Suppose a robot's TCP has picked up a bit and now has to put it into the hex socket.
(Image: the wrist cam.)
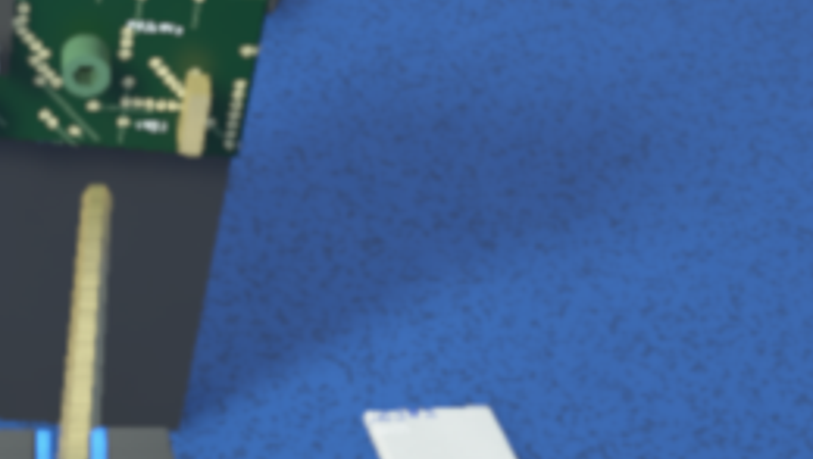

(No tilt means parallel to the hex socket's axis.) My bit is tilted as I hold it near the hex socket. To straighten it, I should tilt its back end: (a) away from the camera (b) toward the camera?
a
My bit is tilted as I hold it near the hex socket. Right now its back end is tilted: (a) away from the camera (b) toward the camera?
b
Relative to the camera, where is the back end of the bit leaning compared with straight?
Toward the camera
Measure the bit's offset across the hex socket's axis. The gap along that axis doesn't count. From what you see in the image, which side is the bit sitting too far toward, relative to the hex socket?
The right
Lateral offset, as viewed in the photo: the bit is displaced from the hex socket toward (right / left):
Right
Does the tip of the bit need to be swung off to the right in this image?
No.
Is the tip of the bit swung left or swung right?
It's swung right.
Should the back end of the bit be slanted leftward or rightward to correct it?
It should be slanted rightward.
